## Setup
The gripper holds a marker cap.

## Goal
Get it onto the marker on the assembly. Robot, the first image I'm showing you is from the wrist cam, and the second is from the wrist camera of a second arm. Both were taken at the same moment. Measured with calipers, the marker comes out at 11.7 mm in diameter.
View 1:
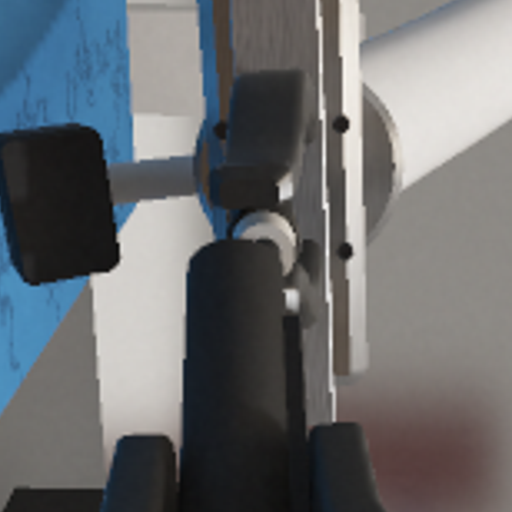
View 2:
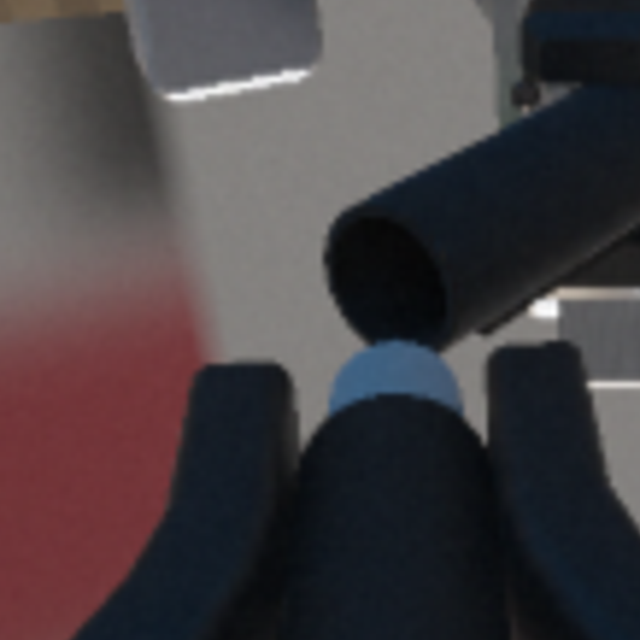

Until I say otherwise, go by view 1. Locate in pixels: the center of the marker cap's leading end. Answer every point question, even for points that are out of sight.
(235, 269)
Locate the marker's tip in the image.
(264, 263)
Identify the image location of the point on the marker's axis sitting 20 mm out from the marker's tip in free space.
(266, 290)
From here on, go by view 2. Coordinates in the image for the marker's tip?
(395, 357)
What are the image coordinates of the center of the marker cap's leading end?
(387, 284)
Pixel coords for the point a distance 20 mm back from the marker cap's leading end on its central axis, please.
(517, 209)
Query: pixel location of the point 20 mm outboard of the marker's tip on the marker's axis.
(395, 268)
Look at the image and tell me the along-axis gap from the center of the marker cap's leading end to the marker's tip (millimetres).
5 mm
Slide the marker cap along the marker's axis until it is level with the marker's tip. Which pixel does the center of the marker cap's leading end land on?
(387, 308)
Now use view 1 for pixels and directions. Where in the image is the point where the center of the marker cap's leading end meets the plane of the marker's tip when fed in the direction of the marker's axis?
(236, 263)
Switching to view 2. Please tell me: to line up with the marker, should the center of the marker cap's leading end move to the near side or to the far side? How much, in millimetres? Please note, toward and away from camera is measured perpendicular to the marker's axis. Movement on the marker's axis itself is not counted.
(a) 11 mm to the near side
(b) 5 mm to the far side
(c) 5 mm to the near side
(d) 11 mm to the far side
b
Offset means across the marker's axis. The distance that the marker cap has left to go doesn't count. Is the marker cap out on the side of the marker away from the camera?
No
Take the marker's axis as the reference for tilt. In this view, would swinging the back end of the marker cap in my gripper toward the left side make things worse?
No
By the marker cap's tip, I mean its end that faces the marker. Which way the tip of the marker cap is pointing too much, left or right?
It points too much to the left.
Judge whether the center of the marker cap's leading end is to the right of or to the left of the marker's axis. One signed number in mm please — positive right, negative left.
-1
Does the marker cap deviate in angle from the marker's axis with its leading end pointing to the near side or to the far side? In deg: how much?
Far side, 5 degrees
